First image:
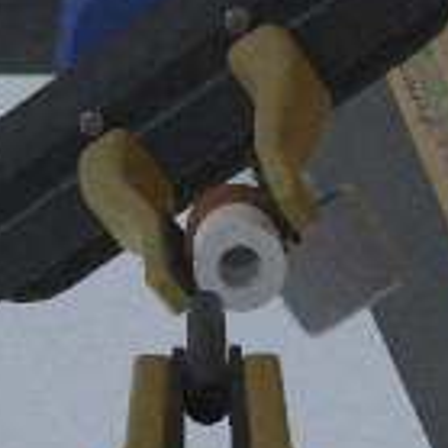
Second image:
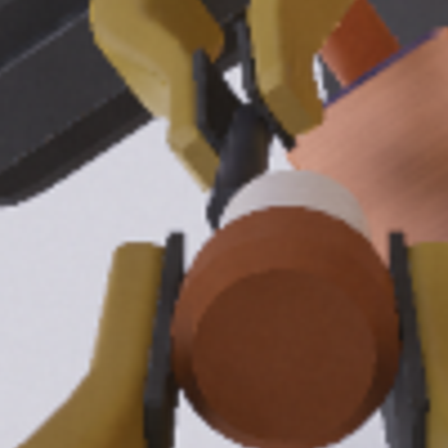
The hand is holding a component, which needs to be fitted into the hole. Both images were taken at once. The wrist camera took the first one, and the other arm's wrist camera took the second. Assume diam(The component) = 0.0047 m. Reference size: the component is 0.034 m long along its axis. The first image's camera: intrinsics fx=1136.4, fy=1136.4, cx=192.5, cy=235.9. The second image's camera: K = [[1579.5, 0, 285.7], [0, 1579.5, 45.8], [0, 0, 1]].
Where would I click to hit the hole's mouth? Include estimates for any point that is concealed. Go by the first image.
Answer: (240, 267)

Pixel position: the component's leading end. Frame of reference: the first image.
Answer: (206, 307)

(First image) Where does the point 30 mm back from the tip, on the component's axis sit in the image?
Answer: (207, 388)

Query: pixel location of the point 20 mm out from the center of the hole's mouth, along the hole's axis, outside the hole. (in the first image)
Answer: (245, 309)

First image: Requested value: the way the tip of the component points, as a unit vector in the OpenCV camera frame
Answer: [0.01, -0.22, 0.98]

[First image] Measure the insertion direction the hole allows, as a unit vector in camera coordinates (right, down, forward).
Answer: [0.01, -0.22, 0.98]

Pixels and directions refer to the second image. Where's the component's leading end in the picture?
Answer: (232, 213)

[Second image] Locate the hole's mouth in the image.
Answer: (294, 243)

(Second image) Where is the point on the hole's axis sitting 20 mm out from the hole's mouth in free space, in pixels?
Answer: (300, 177)

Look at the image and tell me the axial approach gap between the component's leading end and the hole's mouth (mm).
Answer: 8.4 mm

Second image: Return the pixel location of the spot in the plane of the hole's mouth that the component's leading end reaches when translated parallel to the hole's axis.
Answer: (225, 243)

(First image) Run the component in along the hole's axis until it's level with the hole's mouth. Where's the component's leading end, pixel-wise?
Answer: (205, 290)

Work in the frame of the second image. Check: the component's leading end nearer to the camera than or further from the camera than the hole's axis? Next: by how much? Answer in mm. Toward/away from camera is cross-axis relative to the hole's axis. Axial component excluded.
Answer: Further, 1.0 mm

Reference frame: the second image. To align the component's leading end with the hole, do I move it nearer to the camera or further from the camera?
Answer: Nearer

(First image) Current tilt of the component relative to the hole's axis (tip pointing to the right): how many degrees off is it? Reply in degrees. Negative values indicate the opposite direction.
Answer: 0
